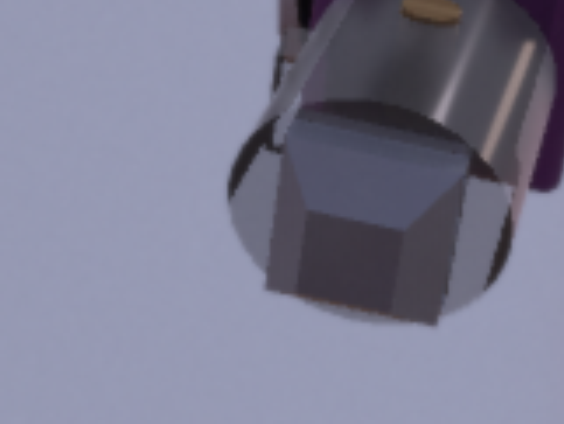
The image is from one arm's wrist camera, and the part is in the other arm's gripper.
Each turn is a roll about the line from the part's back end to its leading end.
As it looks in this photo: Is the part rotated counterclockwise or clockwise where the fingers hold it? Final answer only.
Clockwise
